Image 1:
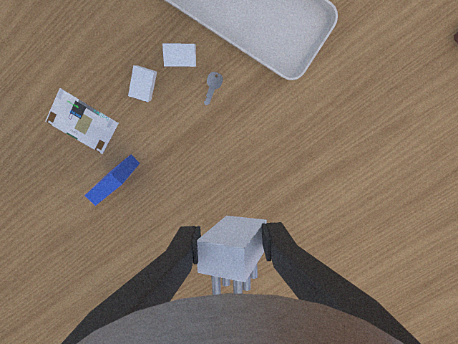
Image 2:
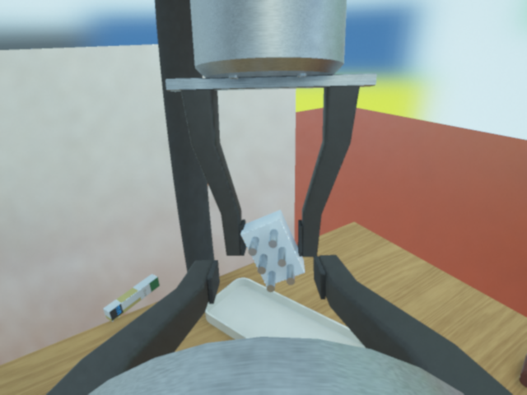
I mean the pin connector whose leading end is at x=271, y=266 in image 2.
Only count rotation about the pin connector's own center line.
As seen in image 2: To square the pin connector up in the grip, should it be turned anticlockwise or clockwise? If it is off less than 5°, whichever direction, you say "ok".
clockwise
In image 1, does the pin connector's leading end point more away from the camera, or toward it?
away
